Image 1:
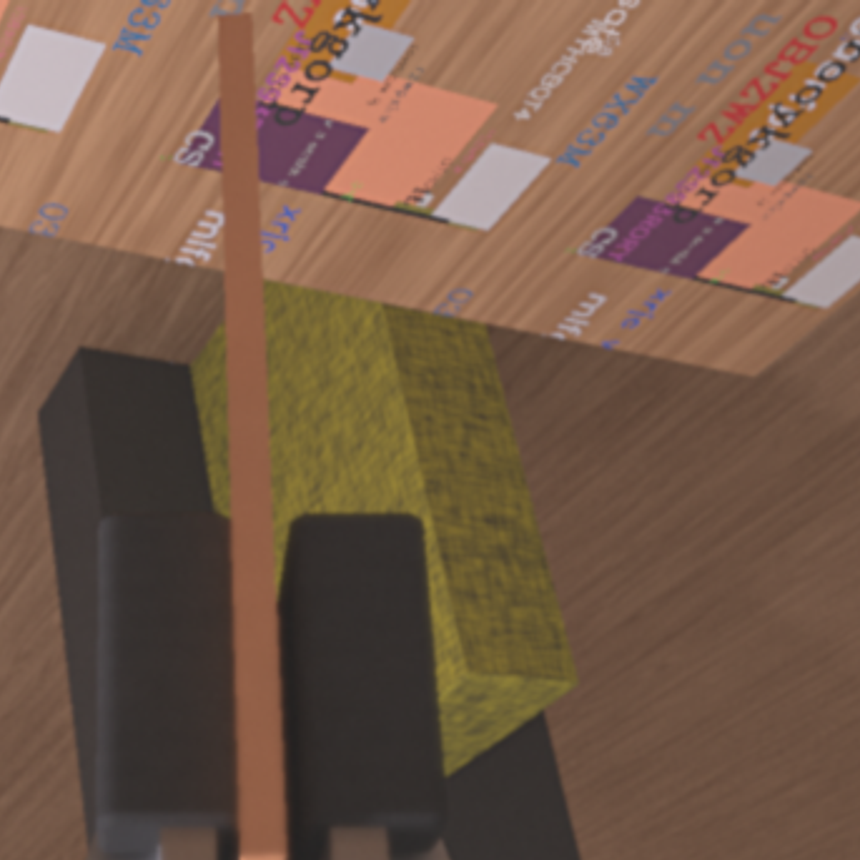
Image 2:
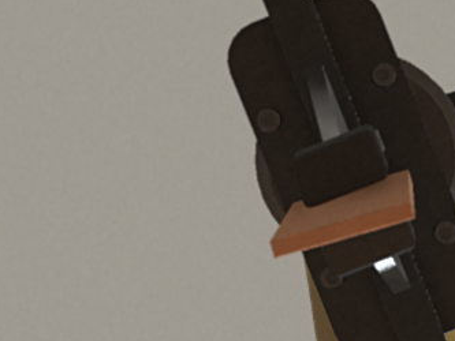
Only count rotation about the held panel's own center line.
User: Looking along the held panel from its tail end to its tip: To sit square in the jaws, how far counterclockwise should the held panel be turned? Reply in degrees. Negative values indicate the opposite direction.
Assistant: -5
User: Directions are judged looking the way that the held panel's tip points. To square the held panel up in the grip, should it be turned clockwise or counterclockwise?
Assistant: Clockwise
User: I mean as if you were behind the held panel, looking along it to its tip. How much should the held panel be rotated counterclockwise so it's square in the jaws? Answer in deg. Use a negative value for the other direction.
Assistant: -5
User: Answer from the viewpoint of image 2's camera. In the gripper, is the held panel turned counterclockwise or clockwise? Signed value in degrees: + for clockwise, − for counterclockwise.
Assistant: 5
